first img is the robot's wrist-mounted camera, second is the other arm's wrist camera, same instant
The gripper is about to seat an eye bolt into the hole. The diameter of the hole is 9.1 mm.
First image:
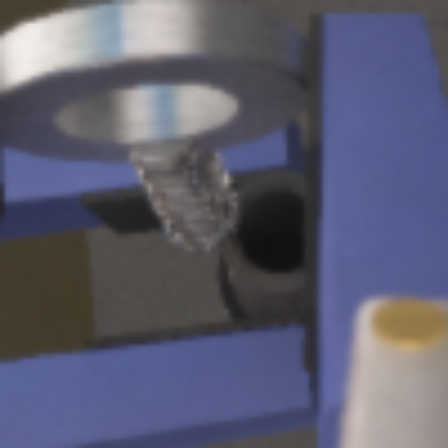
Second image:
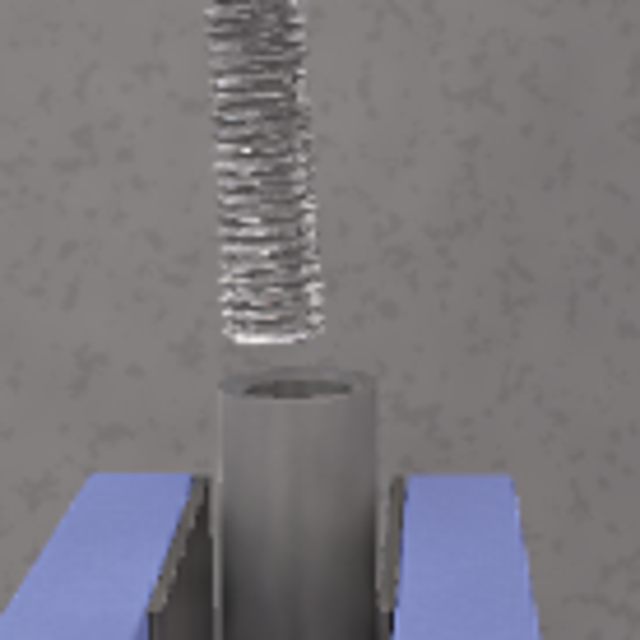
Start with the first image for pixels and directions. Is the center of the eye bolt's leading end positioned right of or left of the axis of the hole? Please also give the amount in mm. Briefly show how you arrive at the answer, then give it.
Tip at [201, 216], hole at [279, 230]
Gap along the axis ≈ 5.9 mm
Pushed straight in, it lands at [205, 227]
Its miss has a component of 74.5 px left
Scale that way ≈ 9.2 px/mm
Offset = 74.5 / 9.2 = 8.1 mm
Final answer: left, 8.1 mm

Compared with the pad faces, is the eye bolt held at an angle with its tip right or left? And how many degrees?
right, 3 deg

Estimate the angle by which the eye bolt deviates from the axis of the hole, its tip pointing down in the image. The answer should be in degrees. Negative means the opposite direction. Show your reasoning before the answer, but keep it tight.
Tip at [201, 216]
50 mm back along its center line: [135, 62]
If it were straight, that would be at [163, 86]
The difference has a component of 23.7 px up in the image
At about 12.03 px/mm, that's 23.7 / 12.03 = 2.0 mm
Its tail end leans asin(2.0 / 50) = 2° that way, so its tip points down in the image
Final answer: 2

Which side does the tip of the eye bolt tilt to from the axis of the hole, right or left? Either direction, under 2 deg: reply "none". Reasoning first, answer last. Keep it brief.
Tip at [201, 216]
50 mm back along its center line: [135, 62]
If it were straight, that would be at [163, 86]
The difference has a component of 29.2 px left
At about 12.39 px/mm, that's 29.2 / 12.39 = 2.4 mm
Its tail end leans asin(2.4 / 50) = 3° that way, so its tip points right
Final answer: right

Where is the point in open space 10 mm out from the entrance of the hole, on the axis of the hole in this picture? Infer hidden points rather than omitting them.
[277, 210]

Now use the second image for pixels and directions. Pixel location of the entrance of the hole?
[298, 383]

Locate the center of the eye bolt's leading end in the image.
[274, 332]

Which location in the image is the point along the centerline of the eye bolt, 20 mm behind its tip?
[258, 75]

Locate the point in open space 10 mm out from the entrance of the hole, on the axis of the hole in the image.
[297, 263]

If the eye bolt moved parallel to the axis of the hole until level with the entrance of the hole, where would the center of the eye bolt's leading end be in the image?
[274, 406]
